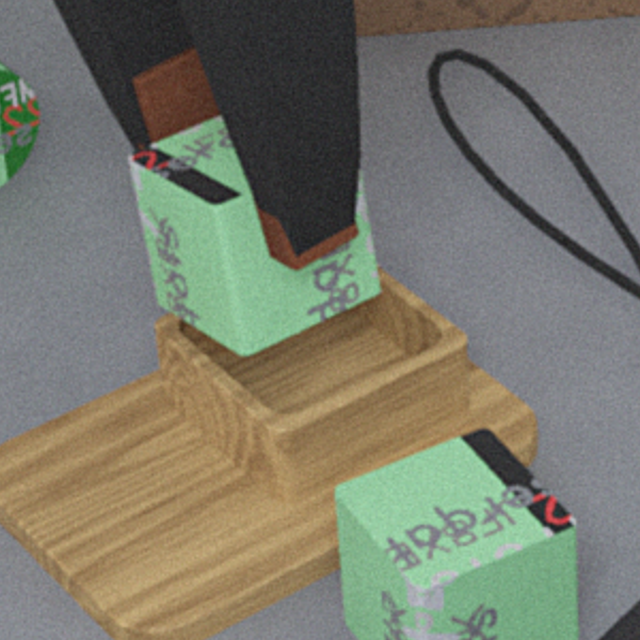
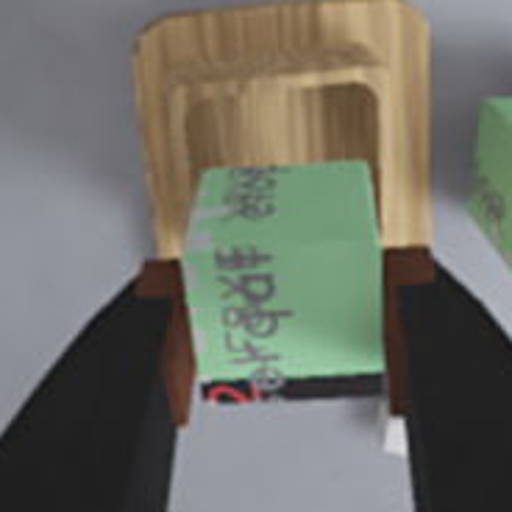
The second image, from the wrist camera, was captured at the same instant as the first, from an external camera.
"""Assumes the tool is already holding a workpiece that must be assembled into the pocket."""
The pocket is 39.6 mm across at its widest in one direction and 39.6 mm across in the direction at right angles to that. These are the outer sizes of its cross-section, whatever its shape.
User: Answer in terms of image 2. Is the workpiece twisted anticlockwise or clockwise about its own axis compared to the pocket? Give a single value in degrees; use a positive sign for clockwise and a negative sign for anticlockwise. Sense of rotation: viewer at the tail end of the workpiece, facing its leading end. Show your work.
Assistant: Across its leading end, its midline runs from (210, 241) to (370, 232)
Matched to the pocket, that would run from (210, 240) to (370, 233)
So it's rolled about 0°
Answer: 0
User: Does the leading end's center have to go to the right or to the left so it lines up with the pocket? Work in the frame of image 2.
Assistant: Right
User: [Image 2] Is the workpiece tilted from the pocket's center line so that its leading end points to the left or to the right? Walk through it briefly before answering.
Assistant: Leading end at (289, 237)
30 mm back along its center line: (286, 322)
If it were straight, that would be at (316, 320)
The difference has a component of 28.4 px to the left
At about 5.99 px/mm, that's 28.4 / 5.99 = 4.7 mm
Its tail end leans asin(4.7 / 30) = 9° that way, so its leading end points to the right
Answer: Right
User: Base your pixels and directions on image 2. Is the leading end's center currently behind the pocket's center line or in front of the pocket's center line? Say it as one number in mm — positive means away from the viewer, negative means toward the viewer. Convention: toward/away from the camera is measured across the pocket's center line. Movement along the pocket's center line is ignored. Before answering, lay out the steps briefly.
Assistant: Image 2: leading end at (289, 237), pocket at (287, 180)
Image 1: leading end at (269, 297), pocket at (309, 329)
Let g be the gap along the axis, d the offset away from image 2's camera, and s the offset to the right in image 2
s ≈ -3.1 mm
In image 2 it looks 10.8 mm out along the axis: 0.43 g + 0.9 d + 0.02 s = 10.8
In image 1 it looks 6.8 mm out along the axis: 0.8 g - 0.42 d - 0.43 s = 6.8
Solving: g = 10.5 mm, d = 7.0 mm
Answer: 7.0
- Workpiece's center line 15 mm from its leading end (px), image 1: (256, 228)
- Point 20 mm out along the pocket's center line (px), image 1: (302, 245)
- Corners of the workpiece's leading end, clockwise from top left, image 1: (155, 303), (291, 240), (384, 291), (244, 358)
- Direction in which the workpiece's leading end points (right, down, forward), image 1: [0.13, 0.89, 0.44]
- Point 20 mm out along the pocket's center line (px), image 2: (302, 225)
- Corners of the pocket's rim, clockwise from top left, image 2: (180, 100), (377, 78), (382, 251), (201, 274)
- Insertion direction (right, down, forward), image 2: [-0.13, -0.28, 0.95]
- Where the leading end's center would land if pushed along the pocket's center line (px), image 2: (282, 213)
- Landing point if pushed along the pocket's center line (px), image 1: (273, 341)
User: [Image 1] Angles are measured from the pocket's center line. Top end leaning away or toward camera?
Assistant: away
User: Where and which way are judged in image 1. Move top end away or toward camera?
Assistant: toward
